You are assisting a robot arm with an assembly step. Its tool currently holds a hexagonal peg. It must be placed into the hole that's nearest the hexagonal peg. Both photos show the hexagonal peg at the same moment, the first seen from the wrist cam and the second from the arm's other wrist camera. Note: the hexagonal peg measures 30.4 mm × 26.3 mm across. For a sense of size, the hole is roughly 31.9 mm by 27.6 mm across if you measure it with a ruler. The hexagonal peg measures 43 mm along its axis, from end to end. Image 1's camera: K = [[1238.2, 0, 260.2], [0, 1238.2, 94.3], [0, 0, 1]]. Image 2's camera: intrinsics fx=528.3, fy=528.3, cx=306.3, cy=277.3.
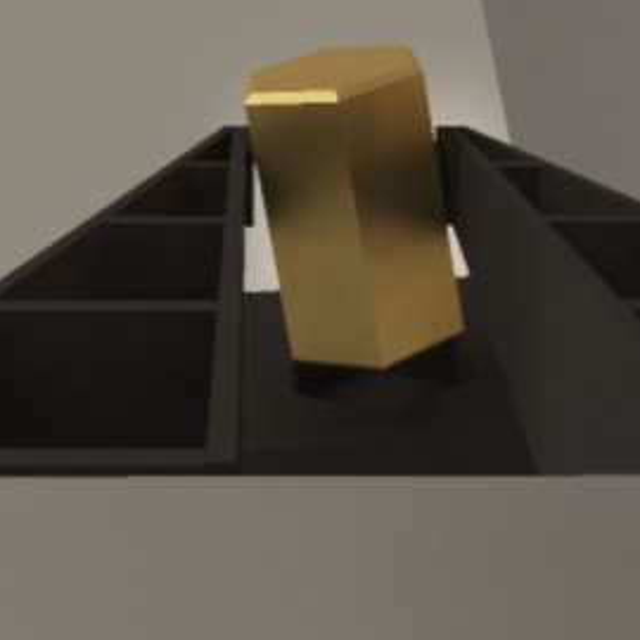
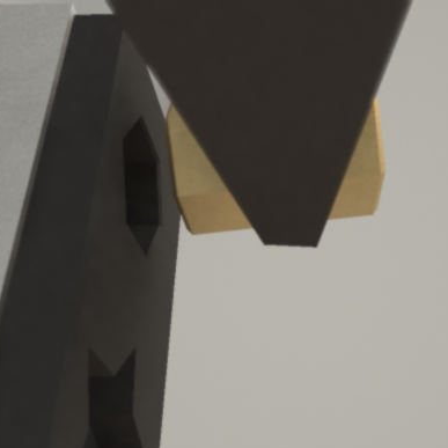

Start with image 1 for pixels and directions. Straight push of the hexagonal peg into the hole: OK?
Not yet. Tilt the hexagonal peg's back end 6 deg right, pivoting on its leading end. Move the hexagonal peg 6 mm farther from the camera. Then guide it straight in.
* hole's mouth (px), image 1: (379, 362)
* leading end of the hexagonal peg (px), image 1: (374, 329)
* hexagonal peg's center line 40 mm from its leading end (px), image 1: (332, 88)
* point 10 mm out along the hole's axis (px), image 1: (376, 306)
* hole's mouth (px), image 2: (145, 188)
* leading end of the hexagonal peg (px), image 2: (178, 167)
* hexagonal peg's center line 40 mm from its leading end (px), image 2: (356, 148)
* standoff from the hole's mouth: 9 mm
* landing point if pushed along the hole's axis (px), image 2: (137, 168)
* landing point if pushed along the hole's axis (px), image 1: (377, 381)
